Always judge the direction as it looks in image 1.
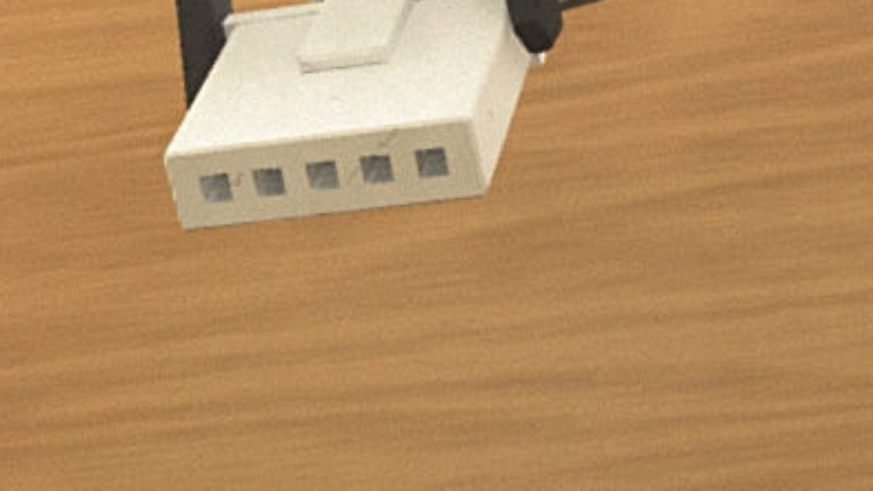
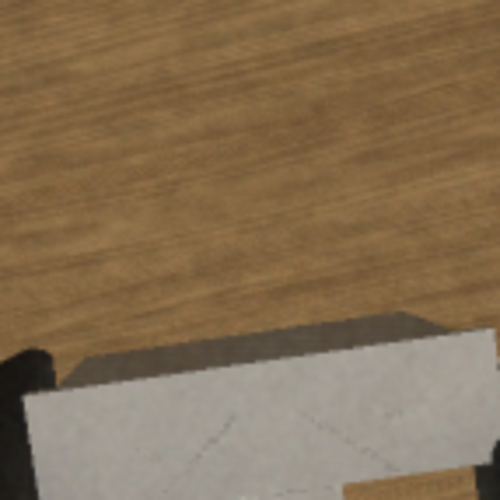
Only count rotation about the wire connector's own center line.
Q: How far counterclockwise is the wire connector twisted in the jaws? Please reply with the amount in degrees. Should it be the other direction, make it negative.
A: -10

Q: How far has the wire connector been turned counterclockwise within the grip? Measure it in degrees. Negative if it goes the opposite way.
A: -10
